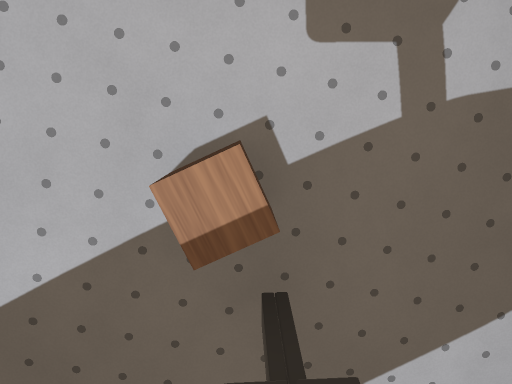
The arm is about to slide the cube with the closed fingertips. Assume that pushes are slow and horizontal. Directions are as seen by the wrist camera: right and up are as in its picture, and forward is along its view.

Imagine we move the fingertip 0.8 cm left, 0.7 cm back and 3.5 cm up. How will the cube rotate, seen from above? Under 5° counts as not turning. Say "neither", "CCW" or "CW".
CCW
